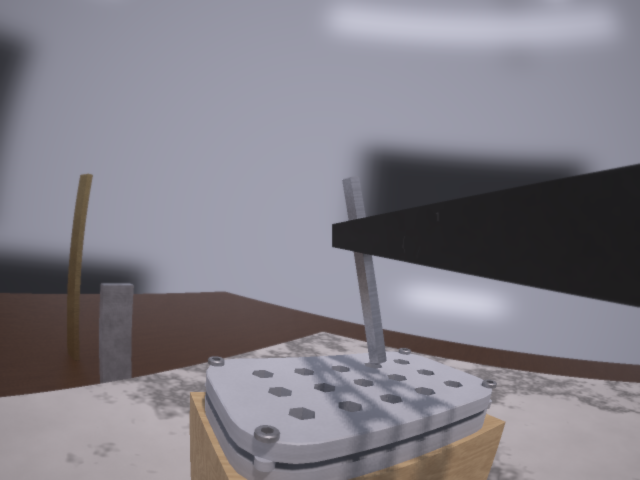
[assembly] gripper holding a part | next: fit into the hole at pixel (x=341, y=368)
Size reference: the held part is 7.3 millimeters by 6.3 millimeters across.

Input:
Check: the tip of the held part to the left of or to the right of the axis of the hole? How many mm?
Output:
13 mm right

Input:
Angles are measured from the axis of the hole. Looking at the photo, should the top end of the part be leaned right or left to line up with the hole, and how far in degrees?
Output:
Right, 15.8°
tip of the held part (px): [378, 361]
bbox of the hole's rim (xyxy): [331, 365, 350, 372]
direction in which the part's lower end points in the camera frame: [0.15, 0.99, -0.06]
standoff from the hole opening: 5 mm
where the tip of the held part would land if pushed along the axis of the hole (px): [376, 373]
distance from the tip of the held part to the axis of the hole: 13 mm
